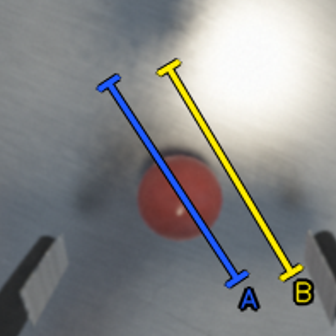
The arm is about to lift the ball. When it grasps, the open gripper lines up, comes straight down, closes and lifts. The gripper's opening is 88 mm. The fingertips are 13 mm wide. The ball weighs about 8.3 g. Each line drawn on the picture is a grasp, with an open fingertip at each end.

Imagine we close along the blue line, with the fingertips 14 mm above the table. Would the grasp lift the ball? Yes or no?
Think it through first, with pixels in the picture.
Open fingertips: (108, 83) and (237, 279)
Way in: clear.
The fingers overlap it by 16 mm from their tips.
Width at the pads: 29 mm
Once gripped, the pads press on it head-on.
Weight: about 8.3 g
Center of mass: (179, 198), 1 mm horizontally from the middle of where it's gripped
The pads can hold that.
Answer: Yes
